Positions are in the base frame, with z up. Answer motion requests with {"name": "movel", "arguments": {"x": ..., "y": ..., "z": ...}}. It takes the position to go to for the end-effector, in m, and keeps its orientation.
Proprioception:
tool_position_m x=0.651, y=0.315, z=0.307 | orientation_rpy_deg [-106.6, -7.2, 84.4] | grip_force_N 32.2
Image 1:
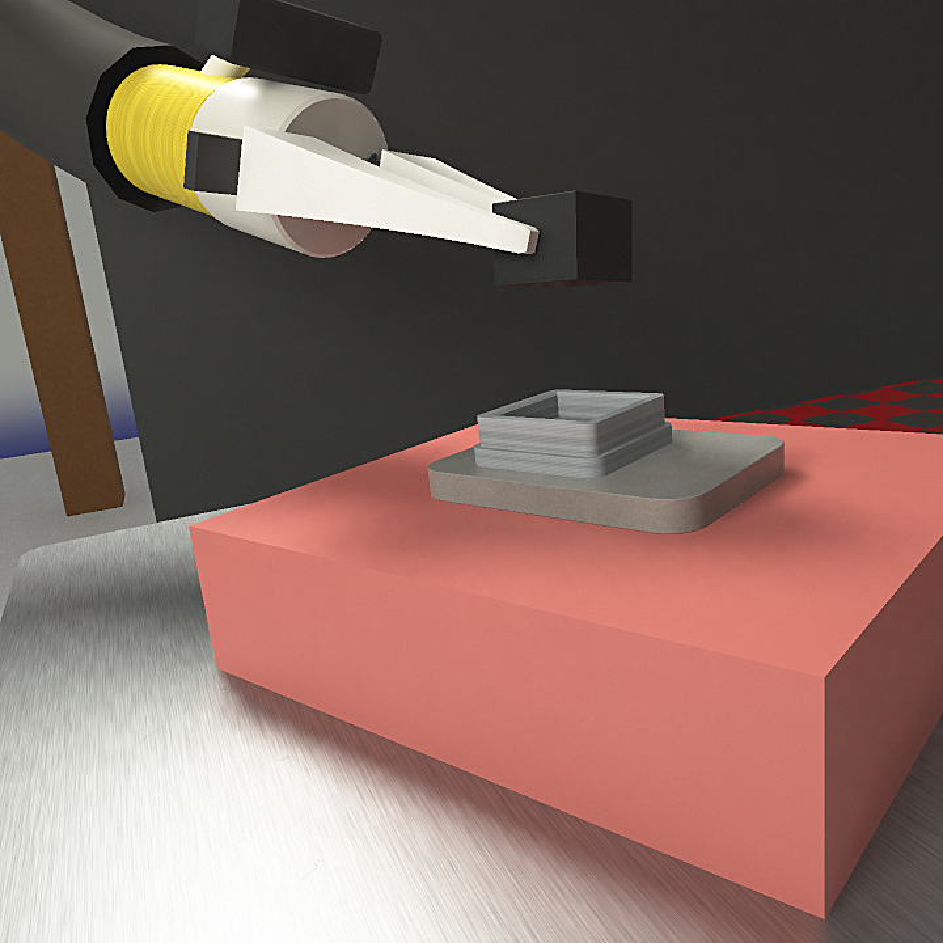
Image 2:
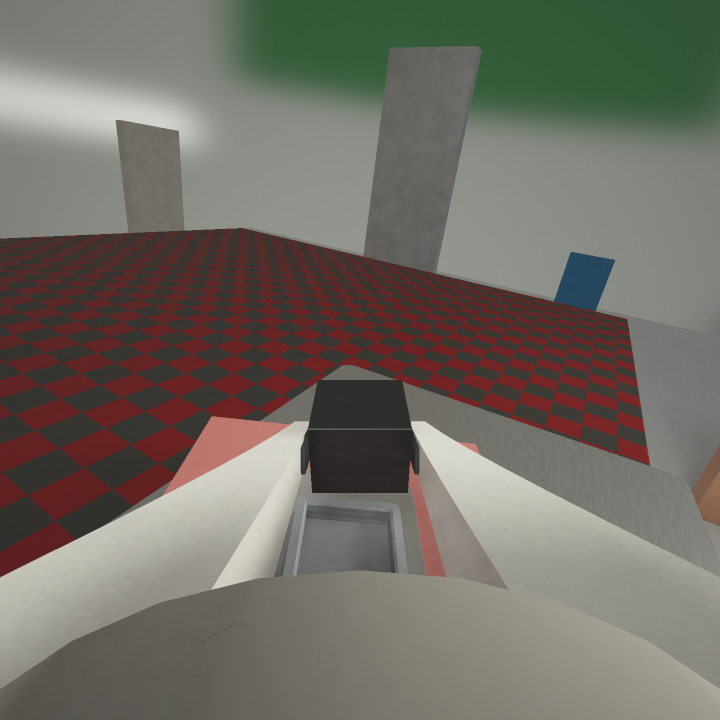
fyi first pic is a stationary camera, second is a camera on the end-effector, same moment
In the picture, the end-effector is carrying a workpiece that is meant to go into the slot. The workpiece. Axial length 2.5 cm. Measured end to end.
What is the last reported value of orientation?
[-106.6, -7.2, 84.4]
